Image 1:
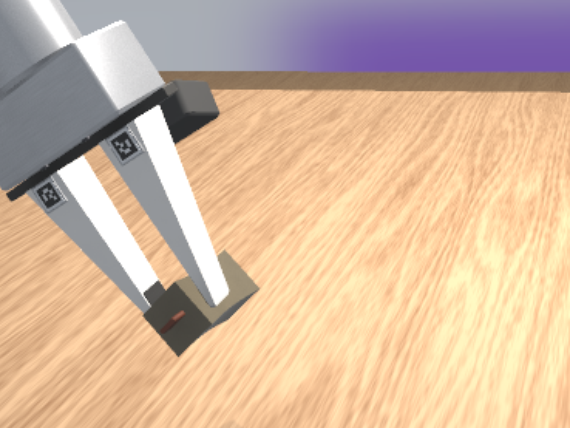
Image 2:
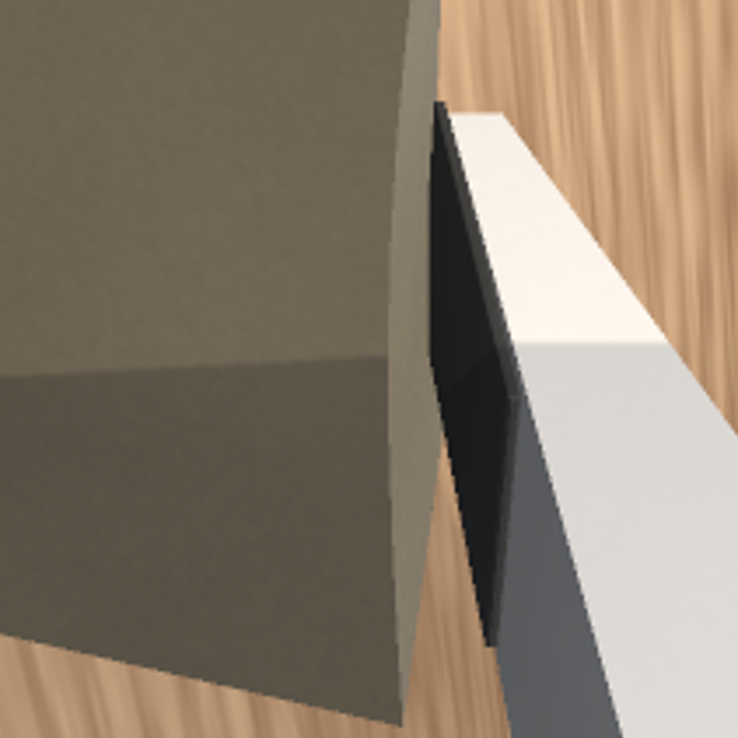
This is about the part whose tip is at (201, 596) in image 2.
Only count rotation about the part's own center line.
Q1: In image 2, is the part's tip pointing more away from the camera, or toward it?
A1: away

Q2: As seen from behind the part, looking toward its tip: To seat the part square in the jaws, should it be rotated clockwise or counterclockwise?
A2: counterclockwise

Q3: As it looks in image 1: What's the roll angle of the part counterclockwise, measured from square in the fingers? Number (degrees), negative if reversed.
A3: 15

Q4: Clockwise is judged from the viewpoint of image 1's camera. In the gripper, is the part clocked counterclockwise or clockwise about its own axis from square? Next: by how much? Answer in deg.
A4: counterclockwise, 15°
